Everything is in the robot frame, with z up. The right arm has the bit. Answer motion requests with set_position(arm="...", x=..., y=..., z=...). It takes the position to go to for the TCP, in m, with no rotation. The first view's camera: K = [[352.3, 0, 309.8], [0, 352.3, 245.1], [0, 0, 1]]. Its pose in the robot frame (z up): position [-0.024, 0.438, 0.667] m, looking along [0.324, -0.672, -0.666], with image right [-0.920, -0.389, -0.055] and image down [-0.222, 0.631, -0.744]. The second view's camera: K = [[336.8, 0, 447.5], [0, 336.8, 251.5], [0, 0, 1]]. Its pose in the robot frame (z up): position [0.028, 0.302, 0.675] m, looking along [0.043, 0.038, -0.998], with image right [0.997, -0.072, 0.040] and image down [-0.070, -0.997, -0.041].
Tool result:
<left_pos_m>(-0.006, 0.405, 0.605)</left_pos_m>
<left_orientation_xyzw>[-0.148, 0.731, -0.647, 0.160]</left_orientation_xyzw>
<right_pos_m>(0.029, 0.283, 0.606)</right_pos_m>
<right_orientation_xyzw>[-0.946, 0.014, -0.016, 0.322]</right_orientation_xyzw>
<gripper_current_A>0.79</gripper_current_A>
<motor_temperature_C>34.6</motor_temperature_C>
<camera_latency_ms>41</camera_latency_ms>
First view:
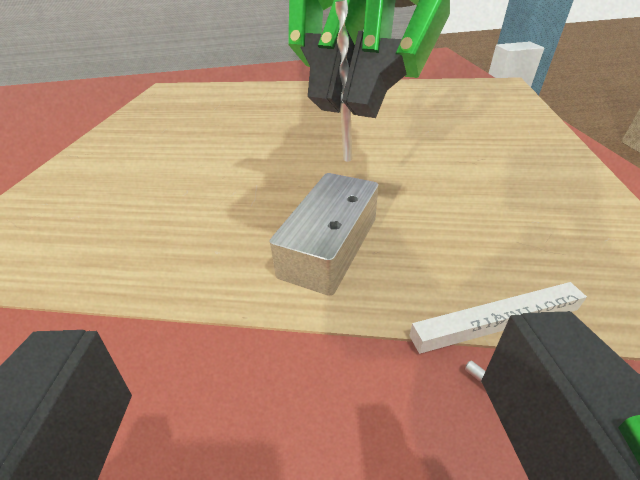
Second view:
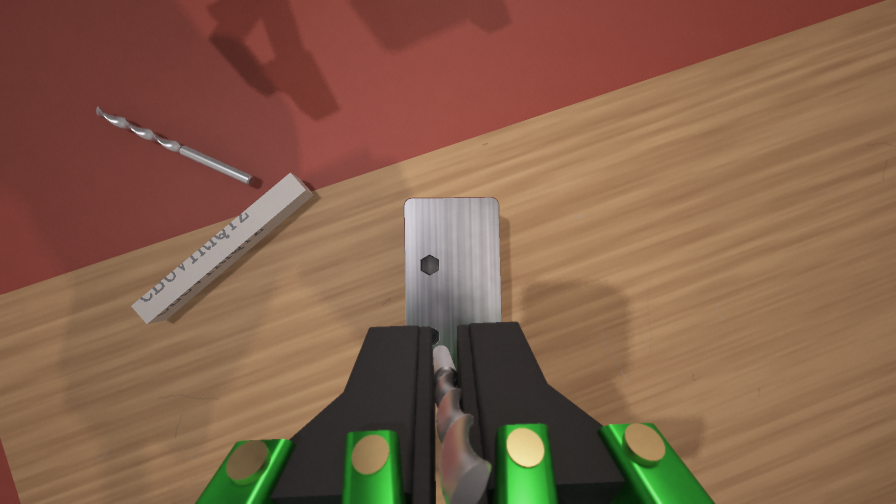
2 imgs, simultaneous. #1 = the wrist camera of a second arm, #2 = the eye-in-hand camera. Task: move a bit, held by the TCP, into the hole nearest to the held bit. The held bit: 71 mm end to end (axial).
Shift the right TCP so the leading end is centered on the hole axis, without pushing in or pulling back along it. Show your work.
Now at (0.029, 0.283, 0.606)
Move by (-0.003, 0.000, 0.000)
x: 0.029 - 0.003 = 0.026
y: 0.283 + 0.000 = 0.283
z: 0.606 + 0.000 = 0.606
Answer: set_position(arm="right", x=0.026, y=0.283, z=0.606)
